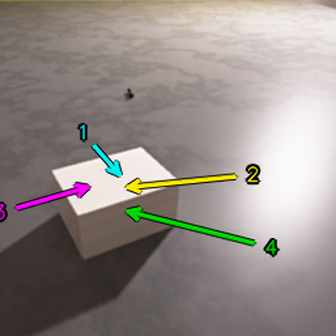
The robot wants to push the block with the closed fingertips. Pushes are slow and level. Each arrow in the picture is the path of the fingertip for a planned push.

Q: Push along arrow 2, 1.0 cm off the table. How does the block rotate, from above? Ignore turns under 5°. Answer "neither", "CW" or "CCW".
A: CCW
